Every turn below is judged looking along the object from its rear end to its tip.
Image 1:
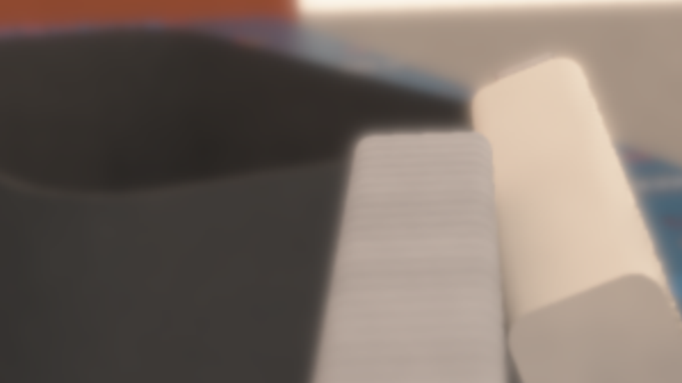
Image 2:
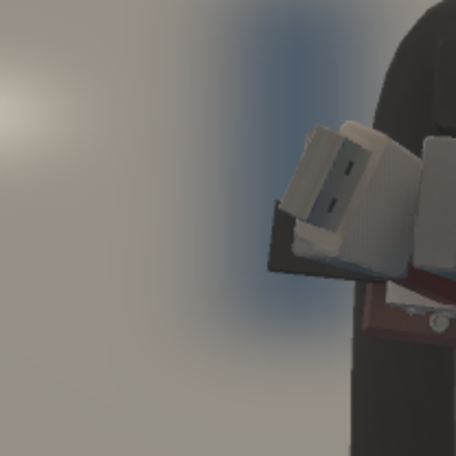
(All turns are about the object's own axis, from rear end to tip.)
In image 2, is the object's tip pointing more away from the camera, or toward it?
Toward
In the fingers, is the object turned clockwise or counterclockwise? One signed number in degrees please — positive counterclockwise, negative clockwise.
19
